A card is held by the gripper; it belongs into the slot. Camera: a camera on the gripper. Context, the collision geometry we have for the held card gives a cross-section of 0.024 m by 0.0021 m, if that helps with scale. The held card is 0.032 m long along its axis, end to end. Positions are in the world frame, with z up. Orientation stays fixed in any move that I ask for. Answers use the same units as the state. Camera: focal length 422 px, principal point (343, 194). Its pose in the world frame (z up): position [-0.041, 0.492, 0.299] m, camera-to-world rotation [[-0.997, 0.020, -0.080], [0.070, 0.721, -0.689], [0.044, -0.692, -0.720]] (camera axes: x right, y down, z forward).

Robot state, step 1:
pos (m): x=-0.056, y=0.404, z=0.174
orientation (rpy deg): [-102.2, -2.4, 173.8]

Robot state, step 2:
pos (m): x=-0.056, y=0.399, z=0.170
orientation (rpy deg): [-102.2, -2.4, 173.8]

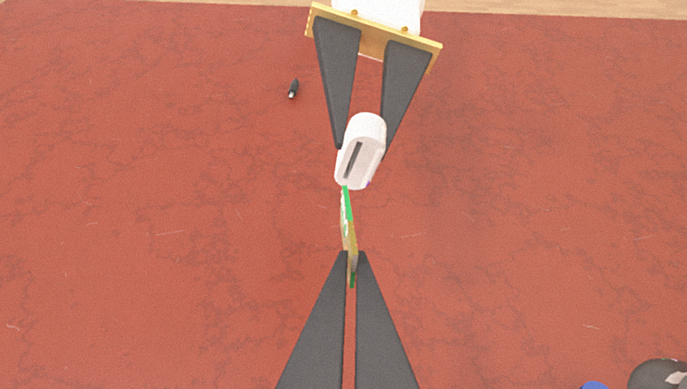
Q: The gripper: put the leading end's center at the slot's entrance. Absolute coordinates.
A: x=-0.062, y=0.371, z=0.168
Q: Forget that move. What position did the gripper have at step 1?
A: x=-0.056, y=0.404, z=0.174
